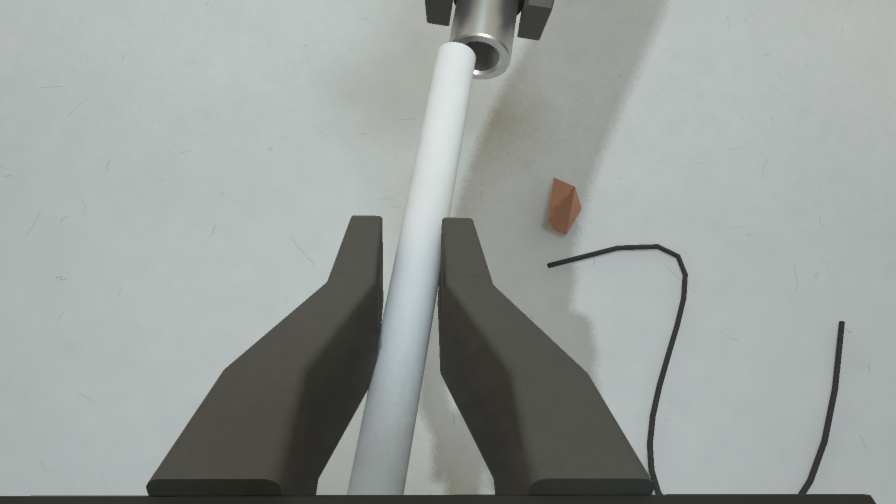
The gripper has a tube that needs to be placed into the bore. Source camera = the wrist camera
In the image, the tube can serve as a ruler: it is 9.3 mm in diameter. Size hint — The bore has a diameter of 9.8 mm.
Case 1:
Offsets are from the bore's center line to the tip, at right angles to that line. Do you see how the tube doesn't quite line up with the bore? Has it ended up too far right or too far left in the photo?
It's ended up too far left.
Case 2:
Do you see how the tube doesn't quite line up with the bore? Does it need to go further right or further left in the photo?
It needs to go further right.
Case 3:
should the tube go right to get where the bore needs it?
yes
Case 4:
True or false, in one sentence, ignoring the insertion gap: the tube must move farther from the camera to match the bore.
True, it must move farther from the camera.
